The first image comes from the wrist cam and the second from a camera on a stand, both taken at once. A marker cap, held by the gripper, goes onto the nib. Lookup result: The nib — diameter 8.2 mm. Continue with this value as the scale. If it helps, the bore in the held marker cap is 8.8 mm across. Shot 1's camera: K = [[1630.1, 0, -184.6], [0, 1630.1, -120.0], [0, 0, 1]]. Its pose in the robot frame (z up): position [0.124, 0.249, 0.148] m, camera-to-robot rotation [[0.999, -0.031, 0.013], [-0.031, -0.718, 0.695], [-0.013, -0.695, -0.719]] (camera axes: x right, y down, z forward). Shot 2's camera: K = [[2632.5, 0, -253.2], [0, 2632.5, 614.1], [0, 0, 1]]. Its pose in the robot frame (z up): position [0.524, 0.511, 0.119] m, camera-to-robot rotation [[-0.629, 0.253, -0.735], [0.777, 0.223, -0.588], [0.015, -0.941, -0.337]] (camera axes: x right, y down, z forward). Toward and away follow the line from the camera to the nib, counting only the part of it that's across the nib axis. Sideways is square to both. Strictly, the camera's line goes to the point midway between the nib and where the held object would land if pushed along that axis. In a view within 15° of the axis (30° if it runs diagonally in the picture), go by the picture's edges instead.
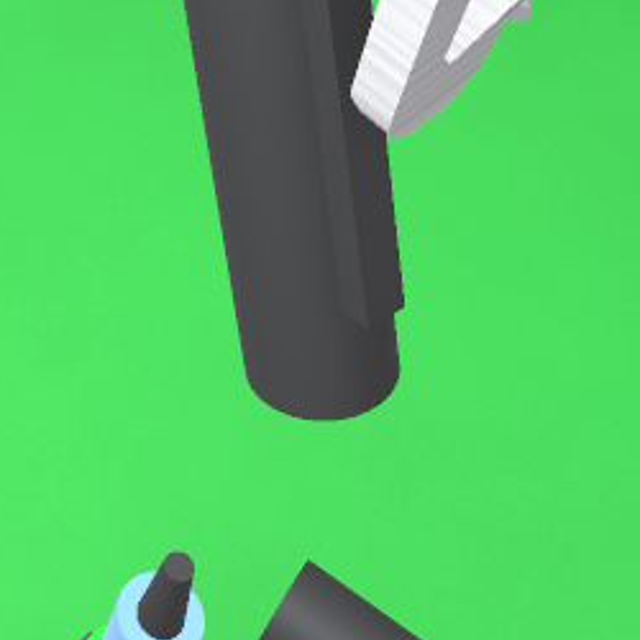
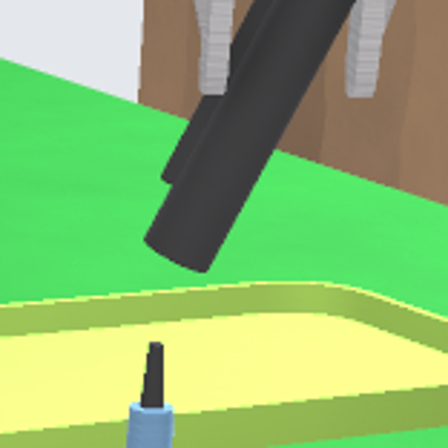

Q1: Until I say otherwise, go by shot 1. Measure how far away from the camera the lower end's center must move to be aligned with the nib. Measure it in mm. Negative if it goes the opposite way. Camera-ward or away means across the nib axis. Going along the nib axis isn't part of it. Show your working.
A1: Shot 1: lower end at (321, 368), nib at (179, 566)
Shot 2: lower end at (174, 256), nib at (156, 343)
Let g be the gap along the axis, d the offset away from shot 1's camera, and s the offset to the right in shot 1
s ≈ 4.2 mm
In shot 1 it looks 17.6 mm out along the axis: 0.4 g + 0.91 d - 0.03 s = 17.6
In shot 2 it looks 13.8 mm out along the axis: 0.97 g - 0.21 d - 0.11 s = 13.8
Solving: g = 17.3 mm, d = 11.9 mm
So: -11.9
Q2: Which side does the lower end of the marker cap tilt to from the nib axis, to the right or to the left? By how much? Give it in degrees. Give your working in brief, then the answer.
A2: Lower end at (321, 368)
30 mm back along its center line: (275, 37)
If it were straight, that would be at (422, 139)
The difference has a component of 176.9 px to the left
At about 16.12 px/mm, that's 176.9 / 16.12 = 11.0 mm
Its back end leans asin(11.0 / 30) = 22° that way, so its lower end points to the right
So: 22° right
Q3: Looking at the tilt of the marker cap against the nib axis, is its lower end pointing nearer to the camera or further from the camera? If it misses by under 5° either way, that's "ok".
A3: Nearer
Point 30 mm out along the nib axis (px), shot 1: (245, 390)
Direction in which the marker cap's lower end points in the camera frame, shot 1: [0.23, 0.88, 0.41]
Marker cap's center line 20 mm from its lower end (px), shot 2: (236, 142)
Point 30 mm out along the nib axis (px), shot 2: (168, 160)
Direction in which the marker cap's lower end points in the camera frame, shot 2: [-0.42, 0.83, 0.36]
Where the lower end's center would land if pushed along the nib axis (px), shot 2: (167, 362)
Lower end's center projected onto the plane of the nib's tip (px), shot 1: (278, 467)
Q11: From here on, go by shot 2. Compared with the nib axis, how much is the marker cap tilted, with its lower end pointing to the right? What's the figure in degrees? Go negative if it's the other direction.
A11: -24
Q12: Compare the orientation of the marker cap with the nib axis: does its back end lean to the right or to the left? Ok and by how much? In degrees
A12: 24° right
